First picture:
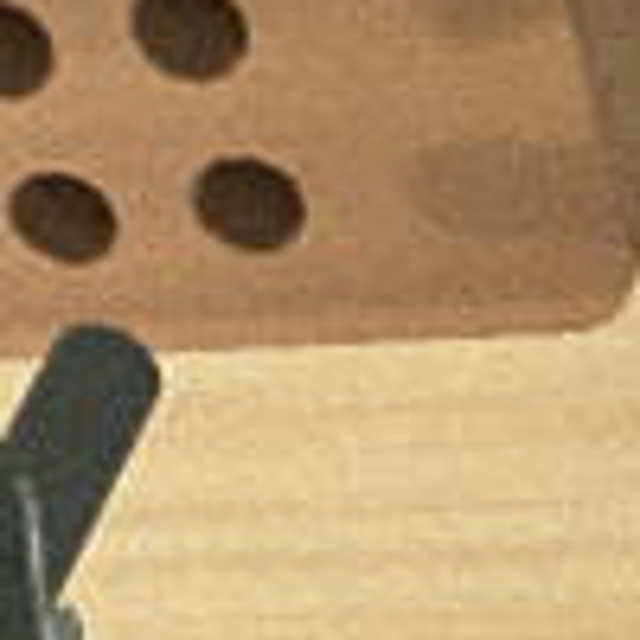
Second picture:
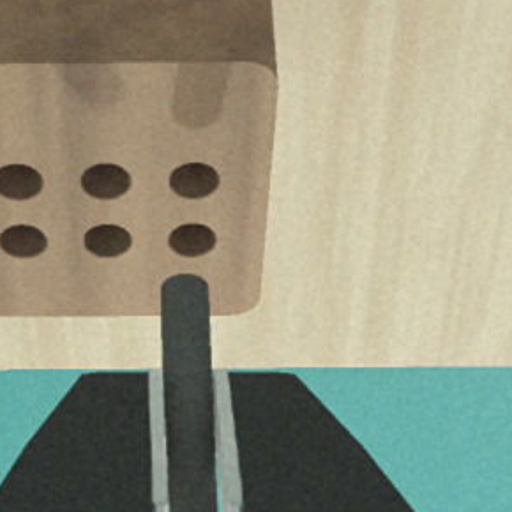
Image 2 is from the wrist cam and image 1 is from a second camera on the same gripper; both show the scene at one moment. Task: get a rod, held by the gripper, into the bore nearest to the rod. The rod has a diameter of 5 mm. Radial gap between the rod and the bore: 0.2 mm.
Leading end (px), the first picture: [105, 370]
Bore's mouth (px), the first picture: [248, 206]
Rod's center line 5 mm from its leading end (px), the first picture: [66, 446]
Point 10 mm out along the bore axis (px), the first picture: [181, 342]
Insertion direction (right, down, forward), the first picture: [0.35, -0.64, 0.68]
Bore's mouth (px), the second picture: [194, 181]
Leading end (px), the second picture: [184, 289]
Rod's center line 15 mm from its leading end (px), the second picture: [188, 406]
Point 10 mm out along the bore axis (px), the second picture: [196, 251]
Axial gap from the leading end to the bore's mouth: 13.4 mm
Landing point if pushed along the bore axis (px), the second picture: [181, 194]
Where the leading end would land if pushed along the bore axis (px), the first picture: [200, 186]

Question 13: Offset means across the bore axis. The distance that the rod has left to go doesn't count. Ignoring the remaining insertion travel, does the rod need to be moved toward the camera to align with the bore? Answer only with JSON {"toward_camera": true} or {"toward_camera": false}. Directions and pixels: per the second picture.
{"toward_camera": true}

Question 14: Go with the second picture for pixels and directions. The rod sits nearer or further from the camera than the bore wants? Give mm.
Further, 1.9 mm.

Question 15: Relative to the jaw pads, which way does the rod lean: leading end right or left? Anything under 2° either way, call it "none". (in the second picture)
none

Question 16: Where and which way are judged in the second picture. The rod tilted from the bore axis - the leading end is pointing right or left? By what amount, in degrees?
0°
